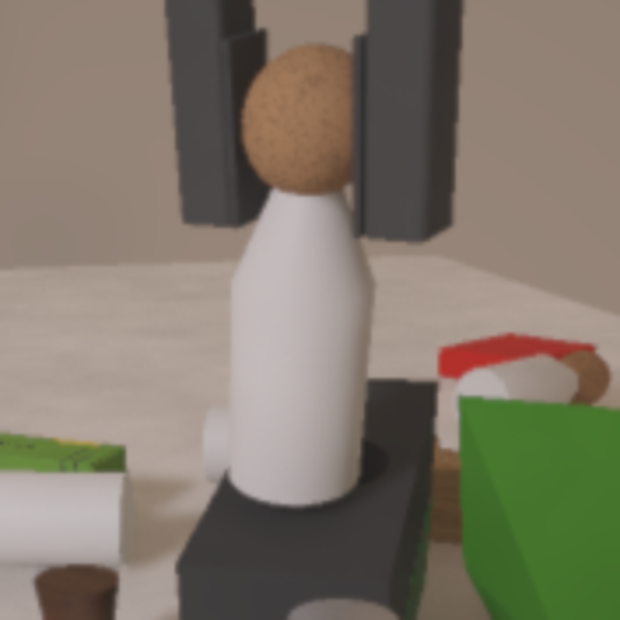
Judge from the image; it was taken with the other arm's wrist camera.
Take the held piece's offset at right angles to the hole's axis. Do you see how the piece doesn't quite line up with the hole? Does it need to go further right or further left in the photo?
It needs to go further right.
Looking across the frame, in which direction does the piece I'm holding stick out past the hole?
To the left.
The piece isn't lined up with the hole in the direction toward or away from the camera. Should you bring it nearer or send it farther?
Farther
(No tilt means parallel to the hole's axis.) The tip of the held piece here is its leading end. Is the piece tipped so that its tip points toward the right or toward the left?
Its tip points toward the left.
